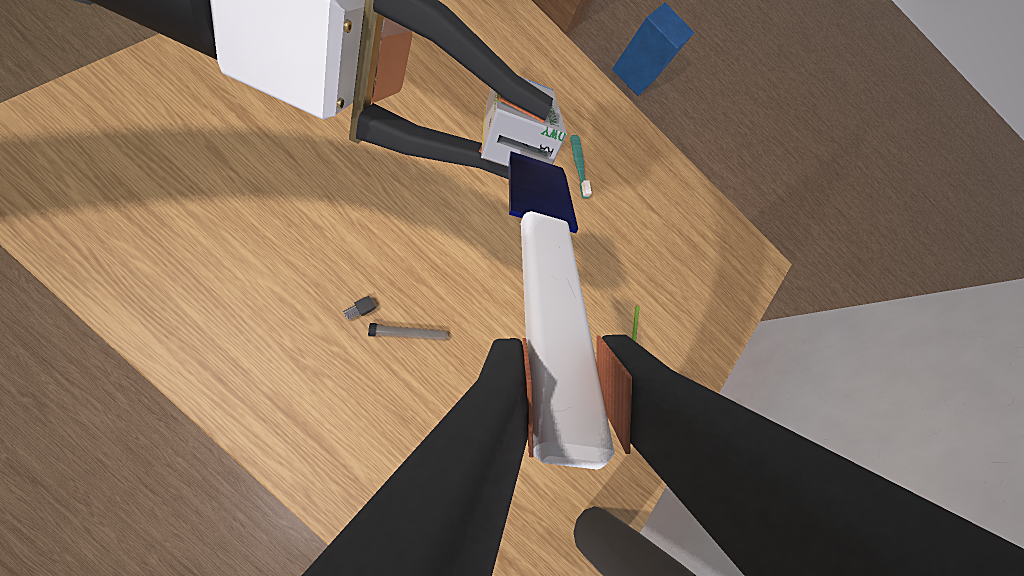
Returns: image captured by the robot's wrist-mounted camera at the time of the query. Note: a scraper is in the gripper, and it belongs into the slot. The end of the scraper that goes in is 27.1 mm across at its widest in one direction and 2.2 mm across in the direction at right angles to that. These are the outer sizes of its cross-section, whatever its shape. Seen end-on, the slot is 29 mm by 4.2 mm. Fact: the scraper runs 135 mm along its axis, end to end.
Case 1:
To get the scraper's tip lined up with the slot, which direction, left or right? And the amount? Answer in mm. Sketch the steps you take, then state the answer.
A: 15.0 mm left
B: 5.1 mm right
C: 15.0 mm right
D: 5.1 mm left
Tip at (536, 160), slot at (524, 147)
Gap along the axis ≈ 23.4 mm
Pushed straight in, it lands at (533, 138)
Its miss has a component of 10.0 px right
Scale that way ≈ 1.95 px/mm
Offset = 10.0 / 1.95 = 5.1 mm
Answer: D

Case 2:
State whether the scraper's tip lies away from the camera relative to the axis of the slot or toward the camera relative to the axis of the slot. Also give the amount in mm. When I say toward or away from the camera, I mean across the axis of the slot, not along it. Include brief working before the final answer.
Tip at (536, 160), slot at (524, 147)
Gap along the axis ≈ 23.4 mm
Pushed straight in, it lands at (533, 138)
Its miss has a component of 7.2 px toward the camera
Scale that way ≈ 1.88 px/mm
Offset = 7.2 / 1.88 = 3.8 mm
Answer: 3.8 mm toward

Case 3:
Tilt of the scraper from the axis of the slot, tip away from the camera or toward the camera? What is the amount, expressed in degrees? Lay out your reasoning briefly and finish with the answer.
Tip at (536, 160)
50 mm back along its center line: (544, 222)
If it were straight, that would be at (546, 224)
The difference has a component of 2.1 px toward the camera
At about 2.19 px/mm, that's 2.1 / 2.19 = 1.0 mm
Its rear end leans asin(1.0 / 50) = 1° that way, so its tip points away from the camera
Answer: 1° away

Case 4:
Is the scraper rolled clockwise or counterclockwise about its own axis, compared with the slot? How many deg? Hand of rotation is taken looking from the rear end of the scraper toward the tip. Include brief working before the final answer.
Across its tip, its midline runs from (510, 152) to (562, 168)
Matched to the slot, that would run from (510, 151) to (562, 169)
So it's rolled about 1° counterclockwise
Answer: 1° counterclockwise

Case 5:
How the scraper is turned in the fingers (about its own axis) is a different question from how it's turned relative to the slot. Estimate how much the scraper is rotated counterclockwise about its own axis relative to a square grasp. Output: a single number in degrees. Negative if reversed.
-20

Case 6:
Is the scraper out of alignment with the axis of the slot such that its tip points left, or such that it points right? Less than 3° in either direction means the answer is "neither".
neither
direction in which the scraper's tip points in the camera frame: [-0.01, -0.71, 0.71]
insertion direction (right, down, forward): [-0.03, -0.72, 0.70]
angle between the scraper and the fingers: 35°
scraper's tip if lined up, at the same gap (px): (526, 169)
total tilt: 1°
